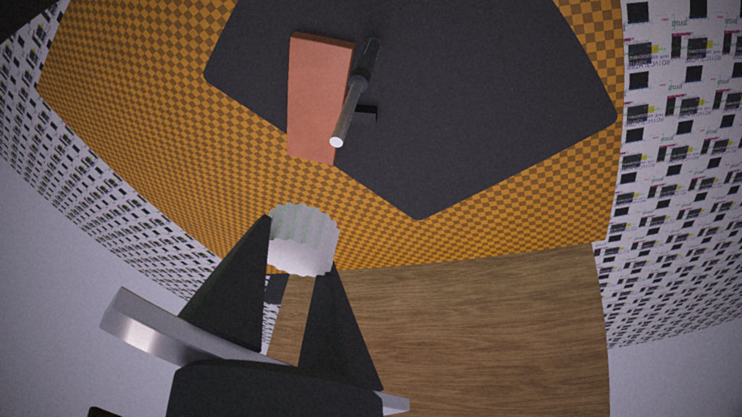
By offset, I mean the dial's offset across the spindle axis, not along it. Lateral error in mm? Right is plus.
-1.6 mm
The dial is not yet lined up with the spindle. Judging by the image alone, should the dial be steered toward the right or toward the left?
Toward the right
